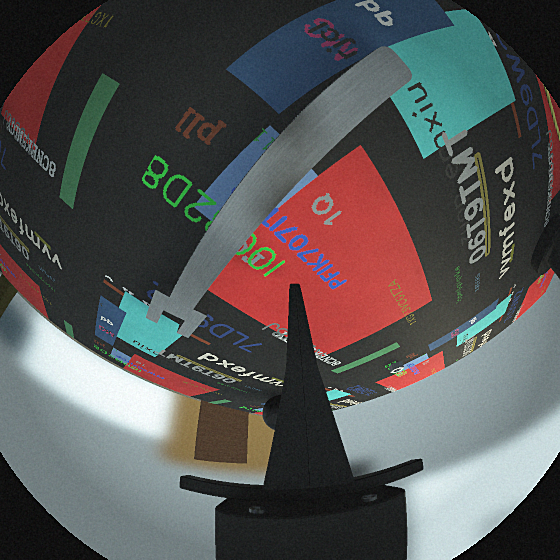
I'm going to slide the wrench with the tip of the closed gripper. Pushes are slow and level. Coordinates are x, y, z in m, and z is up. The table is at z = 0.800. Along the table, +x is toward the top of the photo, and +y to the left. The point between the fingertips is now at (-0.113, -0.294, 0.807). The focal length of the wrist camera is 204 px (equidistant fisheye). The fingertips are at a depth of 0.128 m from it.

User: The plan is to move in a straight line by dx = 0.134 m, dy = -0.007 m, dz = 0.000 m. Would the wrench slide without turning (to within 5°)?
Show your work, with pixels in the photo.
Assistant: The push goes from (294, 286) to (320, 39).
In the photo, it goes mostly up.
The center of mass is at (222, 239).
The push's line passes right of the center of mass.
Pushing up, right of the center of mass, turns it counterclockwise.
Answer: No.
